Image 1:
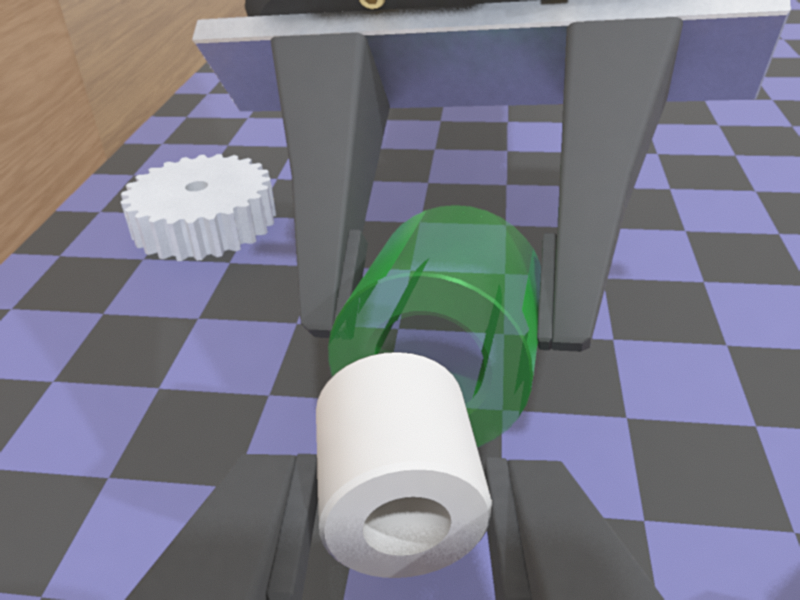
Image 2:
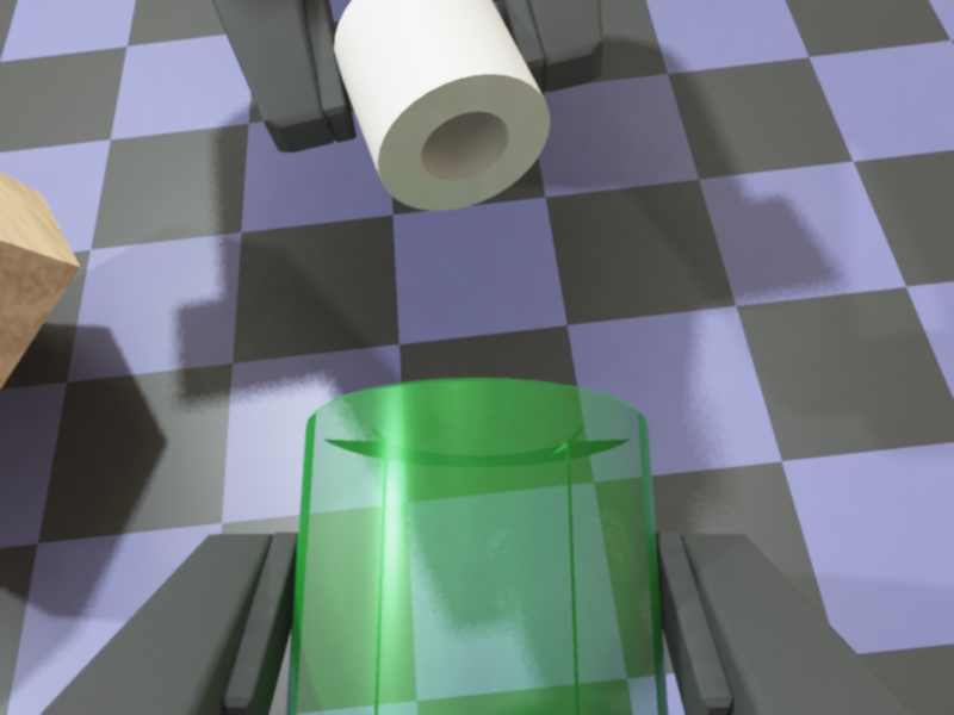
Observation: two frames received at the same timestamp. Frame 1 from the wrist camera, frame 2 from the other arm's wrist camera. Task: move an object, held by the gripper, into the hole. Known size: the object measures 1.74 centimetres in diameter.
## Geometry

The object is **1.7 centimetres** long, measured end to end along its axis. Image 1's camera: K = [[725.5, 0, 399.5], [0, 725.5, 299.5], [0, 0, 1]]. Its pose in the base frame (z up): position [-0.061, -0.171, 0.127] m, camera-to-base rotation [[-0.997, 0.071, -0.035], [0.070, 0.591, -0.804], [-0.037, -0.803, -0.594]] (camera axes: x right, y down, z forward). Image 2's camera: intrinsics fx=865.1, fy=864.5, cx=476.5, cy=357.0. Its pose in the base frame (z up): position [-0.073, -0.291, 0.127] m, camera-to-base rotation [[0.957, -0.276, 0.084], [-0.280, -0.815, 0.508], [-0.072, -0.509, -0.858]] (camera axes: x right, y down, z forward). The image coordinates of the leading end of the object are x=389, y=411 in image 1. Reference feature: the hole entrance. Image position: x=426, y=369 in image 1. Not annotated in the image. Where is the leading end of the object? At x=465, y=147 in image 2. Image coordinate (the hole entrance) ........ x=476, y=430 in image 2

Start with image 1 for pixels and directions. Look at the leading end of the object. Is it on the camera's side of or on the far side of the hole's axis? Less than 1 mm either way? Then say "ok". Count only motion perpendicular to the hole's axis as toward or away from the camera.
camera's side
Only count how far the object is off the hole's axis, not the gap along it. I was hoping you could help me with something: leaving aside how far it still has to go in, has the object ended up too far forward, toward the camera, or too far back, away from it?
forward
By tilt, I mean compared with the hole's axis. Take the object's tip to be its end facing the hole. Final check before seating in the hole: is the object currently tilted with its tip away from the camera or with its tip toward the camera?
It is tilted with its tip 1.9° toward the camera.
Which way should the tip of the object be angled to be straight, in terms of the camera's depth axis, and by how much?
Away from the camera, 1.9°
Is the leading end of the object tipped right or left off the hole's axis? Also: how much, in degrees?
left, 21.3°
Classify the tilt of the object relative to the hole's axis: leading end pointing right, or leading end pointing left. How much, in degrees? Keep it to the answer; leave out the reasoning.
left, 21.3°
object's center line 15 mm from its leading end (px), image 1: x=405, y=512
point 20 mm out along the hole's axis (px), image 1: x=396, y=447
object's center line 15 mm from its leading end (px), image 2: x=419, y=46
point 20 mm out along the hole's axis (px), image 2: x=476, y=244
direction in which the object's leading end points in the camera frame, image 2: [0.32, 0.82, -0.47]
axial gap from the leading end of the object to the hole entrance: 25.4 mm
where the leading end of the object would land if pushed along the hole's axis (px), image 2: x=463, y=401
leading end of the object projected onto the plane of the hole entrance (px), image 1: x=431, y=314
